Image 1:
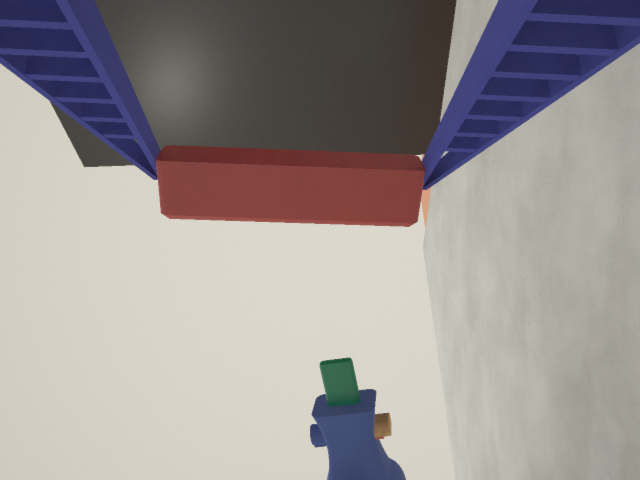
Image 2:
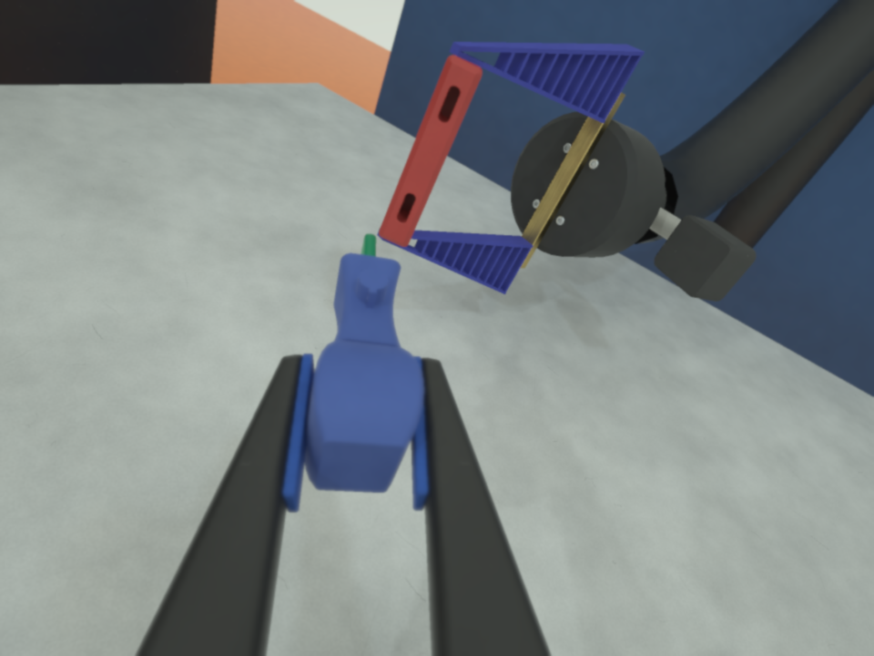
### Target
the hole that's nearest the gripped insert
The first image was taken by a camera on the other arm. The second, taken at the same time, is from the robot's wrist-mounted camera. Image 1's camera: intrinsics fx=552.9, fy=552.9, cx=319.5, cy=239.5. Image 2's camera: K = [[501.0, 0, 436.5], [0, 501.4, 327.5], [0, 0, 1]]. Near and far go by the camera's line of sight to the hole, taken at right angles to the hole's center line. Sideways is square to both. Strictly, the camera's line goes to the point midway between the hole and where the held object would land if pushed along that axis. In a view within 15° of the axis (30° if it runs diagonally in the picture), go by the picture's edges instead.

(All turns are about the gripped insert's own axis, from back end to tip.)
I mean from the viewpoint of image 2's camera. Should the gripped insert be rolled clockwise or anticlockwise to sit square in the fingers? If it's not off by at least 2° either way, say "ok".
Anticlockwise
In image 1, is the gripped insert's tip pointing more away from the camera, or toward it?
Toward
